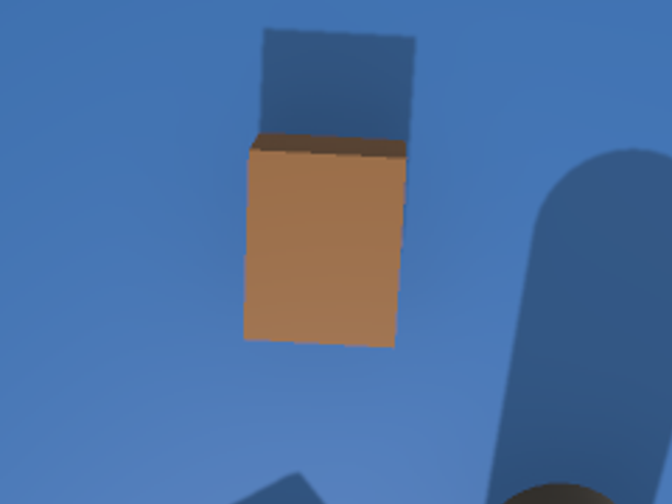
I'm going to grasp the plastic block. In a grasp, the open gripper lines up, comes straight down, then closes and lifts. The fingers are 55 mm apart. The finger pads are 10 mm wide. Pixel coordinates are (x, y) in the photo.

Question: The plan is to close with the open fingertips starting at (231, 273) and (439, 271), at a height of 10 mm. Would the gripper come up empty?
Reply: No
